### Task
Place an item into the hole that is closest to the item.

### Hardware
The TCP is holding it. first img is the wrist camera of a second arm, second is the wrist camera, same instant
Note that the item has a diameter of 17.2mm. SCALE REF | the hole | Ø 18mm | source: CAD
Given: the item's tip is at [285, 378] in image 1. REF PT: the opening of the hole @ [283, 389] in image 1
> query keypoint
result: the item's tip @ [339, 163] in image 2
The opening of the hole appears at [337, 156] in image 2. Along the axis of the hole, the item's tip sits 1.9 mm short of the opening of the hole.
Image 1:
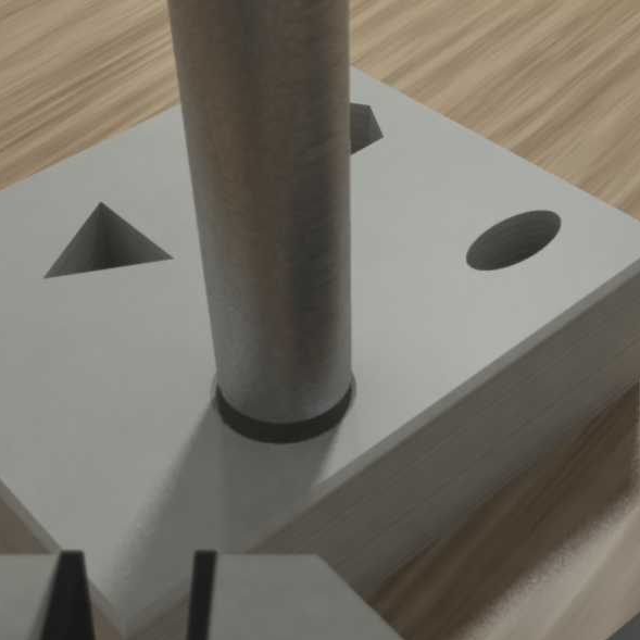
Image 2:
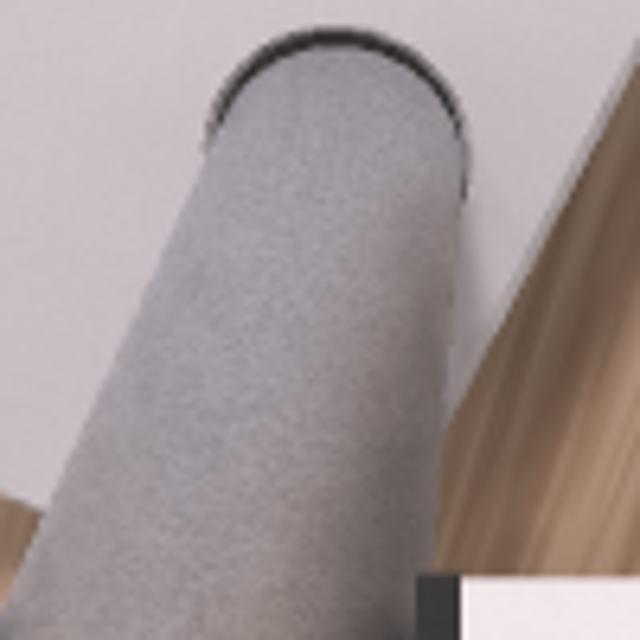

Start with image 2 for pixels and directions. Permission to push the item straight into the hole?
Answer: Yes. It's lined up and straight, so slide it straight in.
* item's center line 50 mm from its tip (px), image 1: [259, 12]
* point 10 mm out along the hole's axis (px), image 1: [279, 333]
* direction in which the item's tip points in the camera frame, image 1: [0.06, 0.68, 0.73]
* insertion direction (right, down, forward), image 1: [0.05, 0.68, 0.74]
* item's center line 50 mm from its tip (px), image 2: [257, 479]
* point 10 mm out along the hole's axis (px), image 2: [326, 201]
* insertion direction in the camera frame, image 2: [0.02, -0.37, 0.93]
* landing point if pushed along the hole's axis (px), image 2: [341, 155]
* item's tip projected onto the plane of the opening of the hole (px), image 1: [285, 389]
